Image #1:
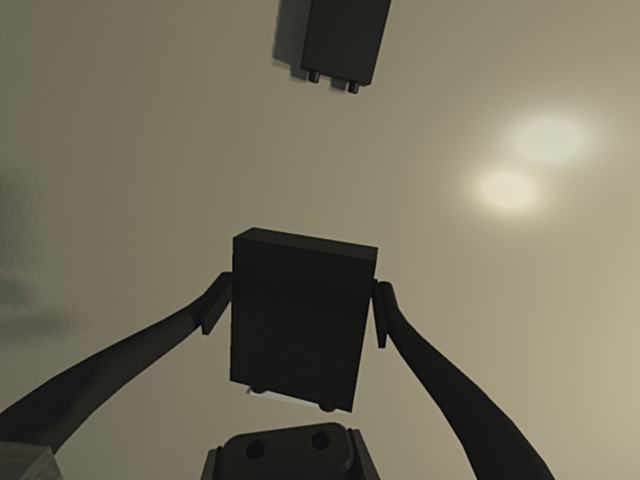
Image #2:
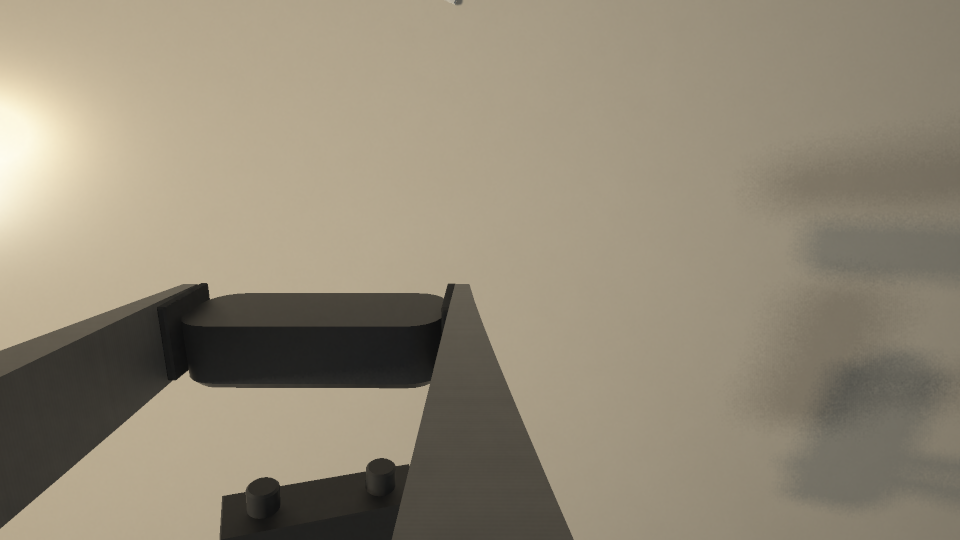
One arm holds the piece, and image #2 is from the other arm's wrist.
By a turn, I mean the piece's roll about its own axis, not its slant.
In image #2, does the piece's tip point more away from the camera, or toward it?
Toward
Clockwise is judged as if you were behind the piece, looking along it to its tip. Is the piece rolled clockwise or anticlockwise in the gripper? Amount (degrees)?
8° clockwise
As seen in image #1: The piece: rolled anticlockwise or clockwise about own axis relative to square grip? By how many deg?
8° clockwise
